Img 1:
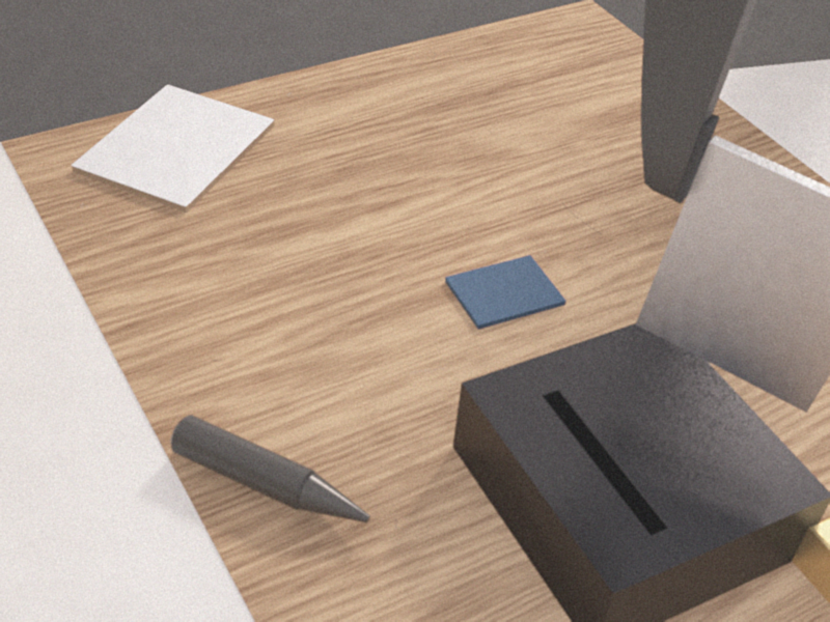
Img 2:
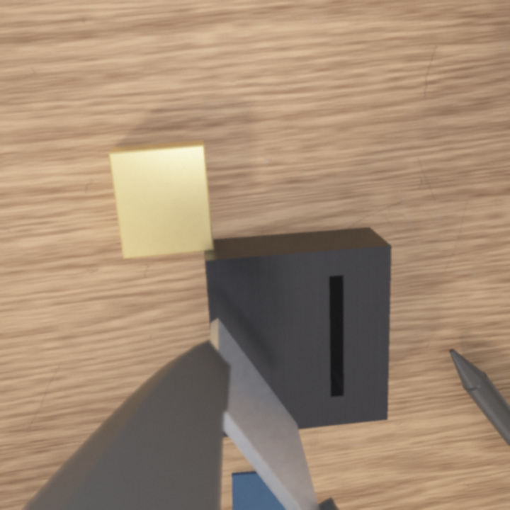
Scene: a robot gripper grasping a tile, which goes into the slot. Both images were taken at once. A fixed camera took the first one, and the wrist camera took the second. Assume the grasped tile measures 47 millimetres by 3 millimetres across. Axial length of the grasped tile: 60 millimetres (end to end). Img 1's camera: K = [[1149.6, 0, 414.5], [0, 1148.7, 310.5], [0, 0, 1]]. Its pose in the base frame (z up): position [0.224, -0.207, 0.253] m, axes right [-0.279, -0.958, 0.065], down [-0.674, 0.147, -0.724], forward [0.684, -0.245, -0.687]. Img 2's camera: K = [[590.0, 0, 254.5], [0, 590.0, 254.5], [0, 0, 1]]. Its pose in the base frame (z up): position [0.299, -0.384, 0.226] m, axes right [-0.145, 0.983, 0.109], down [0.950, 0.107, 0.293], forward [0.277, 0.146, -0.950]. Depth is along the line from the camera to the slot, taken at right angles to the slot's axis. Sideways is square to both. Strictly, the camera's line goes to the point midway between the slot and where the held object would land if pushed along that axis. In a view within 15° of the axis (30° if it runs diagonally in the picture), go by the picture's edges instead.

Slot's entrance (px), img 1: (602, 457)
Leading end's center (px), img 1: (720, 364)
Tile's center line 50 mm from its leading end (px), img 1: (794, 217)
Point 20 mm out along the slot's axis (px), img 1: (616, 405)
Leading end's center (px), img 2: (254, 374)
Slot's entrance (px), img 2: (337, 338)
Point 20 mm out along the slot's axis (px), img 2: (351, 363)
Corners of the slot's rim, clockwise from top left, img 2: (329, 276), (343, 275), (343, 395), (330, 397)
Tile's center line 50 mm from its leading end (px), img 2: (267, 456)
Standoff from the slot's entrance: 19.2 mm
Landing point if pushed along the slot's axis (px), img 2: (249, 349)
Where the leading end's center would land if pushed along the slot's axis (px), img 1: (702, 415)

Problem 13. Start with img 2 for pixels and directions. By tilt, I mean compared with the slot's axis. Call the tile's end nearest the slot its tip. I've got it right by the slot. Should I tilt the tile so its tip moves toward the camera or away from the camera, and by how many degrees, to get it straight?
Tip toward the camera, 5°

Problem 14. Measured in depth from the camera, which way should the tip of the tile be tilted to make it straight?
Toward the camera

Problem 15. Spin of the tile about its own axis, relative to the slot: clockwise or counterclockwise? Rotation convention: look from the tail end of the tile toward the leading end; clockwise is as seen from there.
Counterclockwise

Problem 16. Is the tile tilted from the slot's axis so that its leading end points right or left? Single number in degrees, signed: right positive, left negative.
1

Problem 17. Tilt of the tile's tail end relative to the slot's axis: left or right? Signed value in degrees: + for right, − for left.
-1

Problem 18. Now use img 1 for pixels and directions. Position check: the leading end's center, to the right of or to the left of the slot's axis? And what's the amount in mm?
Right, 20.9 mm

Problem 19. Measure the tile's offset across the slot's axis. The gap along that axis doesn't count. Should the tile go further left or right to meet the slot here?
left
